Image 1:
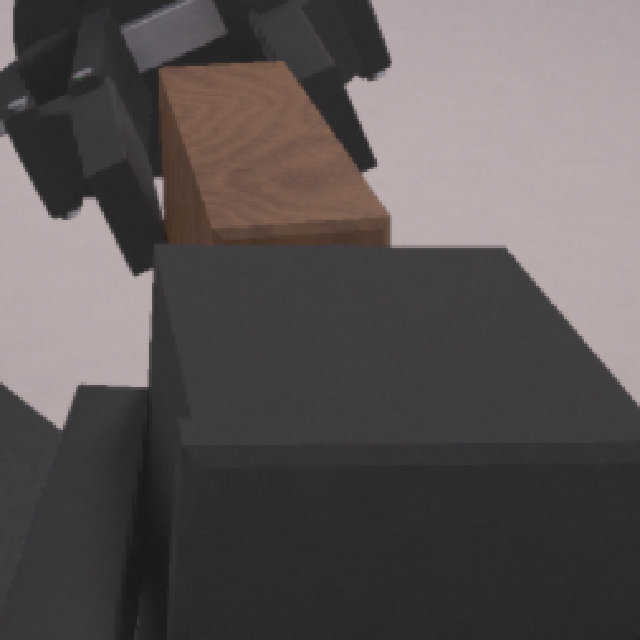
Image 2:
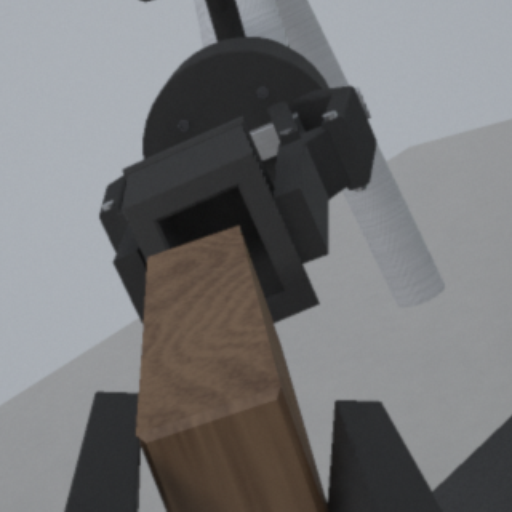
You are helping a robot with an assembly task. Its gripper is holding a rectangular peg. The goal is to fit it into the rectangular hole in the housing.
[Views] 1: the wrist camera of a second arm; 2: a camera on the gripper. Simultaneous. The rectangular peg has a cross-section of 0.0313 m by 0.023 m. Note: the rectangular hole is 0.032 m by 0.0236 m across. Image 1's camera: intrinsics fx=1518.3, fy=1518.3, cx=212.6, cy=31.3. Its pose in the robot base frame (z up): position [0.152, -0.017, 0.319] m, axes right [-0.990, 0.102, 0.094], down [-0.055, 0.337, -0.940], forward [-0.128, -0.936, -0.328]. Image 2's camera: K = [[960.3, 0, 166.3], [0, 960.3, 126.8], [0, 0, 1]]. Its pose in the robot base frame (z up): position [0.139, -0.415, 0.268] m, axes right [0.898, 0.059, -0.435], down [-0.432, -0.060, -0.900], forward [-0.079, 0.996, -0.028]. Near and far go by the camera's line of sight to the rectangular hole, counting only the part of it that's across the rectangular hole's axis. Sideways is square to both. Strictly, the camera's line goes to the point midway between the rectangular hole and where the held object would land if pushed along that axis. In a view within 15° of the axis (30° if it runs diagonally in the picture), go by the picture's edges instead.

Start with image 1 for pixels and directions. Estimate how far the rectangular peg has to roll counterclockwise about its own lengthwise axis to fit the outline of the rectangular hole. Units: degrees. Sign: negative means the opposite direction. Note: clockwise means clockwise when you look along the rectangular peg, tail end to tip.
5
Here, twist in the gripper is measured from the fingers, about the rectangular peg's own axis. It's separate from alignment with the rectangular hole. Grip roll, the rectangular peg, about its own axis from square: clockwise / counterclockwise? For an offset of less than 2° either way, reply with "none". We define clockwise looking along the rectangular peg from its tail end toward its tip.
Counterclockwise
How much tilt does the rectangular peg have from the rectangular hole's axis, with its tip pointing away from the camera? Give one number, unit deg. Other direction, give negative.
0
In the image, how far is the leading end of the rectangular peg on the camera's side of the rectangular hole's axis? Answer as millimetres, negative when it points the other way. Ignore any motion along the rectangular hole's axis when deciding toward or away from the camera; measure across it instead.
-2
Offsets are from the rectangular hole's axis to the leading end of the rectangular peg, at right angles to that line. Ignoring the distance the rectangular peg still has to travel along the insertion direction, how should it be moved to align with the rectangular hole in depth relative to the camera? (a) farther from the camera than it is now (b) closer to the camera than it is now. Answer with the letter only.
b
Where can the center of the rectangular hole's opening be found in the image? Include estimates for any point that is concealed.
[317, 443]
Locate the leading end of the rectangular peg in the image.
[305, 340]
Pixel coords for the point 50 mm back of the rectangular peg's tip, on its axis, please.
[251, 213]
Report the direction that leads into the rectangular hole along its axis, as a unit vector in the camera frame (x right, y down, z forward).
[0.11, 0.22, -0.97]
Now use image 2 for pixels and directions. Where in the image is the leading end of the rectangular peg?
[214, 298]
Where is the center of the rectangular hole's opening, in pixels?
[221, 257]
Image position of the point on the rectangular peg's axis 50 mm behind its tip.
[227, 390]
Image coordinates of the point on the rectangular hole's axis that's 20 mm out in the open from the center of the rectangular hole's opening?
[225, 281]
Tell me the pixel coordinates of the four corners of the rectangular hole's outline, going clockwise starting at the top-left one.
[157, 222], [238, 187], [285, 291], [205, 325]
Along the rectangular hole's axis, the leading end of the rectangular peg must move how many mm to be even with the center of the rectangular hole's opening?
28 mm
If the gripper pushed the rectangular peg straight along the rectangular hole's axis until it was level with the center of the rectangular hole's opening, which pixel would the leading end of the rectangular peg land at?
[210, 263]
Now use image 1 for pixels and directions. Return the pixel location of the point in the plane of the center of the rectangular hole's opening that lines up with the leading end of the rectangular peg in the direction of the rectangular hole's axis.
[349, 445]
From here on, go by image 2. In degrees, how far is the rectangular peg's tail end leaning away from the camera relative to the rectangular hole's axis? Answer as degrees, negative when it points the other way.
0
